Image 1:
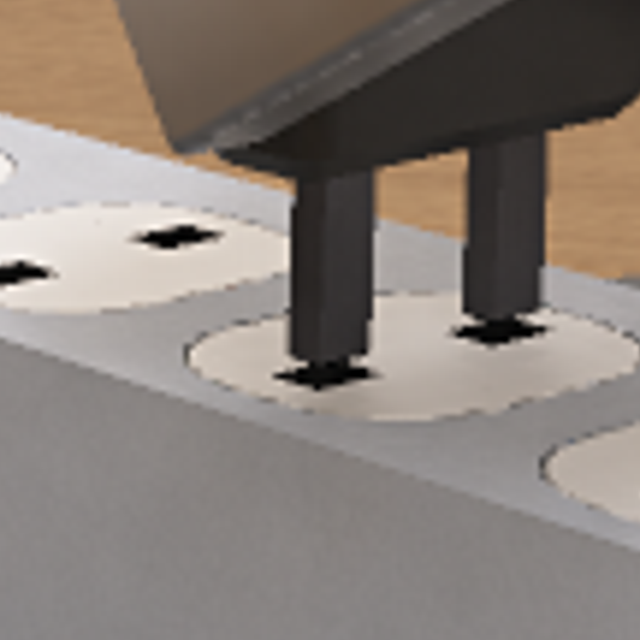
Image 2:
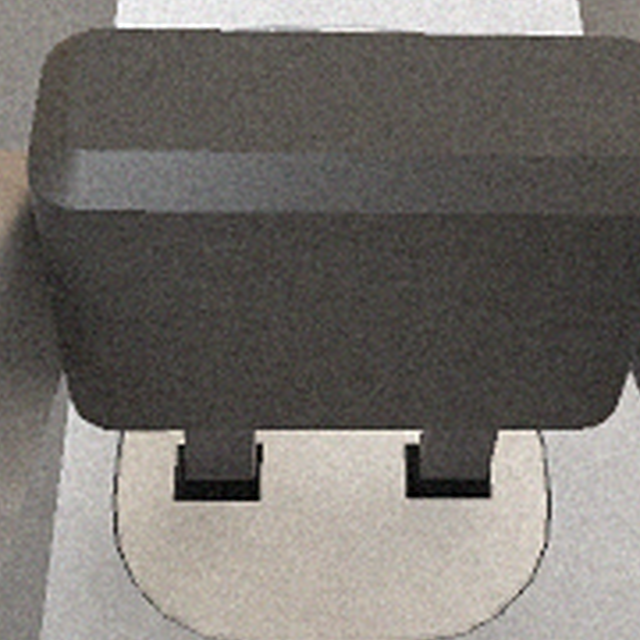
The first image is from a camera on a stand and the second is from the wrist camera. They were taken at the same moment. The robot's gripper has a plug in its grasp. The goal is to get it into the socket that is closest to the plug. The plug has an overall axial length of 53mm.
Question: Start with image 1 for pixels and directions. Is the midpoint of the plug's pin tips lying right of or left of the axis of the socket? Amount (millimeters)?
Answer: right, 0.1 mm

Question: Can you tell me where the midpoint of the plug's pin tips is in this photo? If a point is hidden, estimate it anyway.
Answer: (416, 336)

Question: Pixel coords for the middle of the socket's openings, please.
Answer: (414, 352)

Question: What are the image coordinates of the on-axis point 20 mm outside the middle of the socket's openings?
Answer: (422, 138)

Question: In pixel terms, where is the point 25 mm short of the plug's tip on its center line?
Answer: (426, 67)

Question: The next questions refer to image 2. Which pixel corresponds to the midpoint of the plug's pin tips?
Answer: (338, 462)

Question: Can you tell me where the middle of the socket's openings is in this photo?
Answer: (333, 471)

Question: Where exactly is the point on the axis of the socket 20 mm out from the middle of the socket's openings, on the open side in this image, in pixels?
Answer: (341, 361)

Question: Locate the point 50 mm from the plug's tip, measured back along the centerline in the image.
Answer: (365, 123)

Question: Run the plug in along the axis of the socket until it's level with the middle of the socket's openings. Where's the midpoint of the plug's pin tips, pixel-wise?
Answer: (337, 469)

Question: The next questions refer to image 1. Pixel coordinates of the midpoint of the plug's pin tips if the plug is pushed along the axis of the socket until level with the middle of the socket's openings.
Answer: (415, 351)
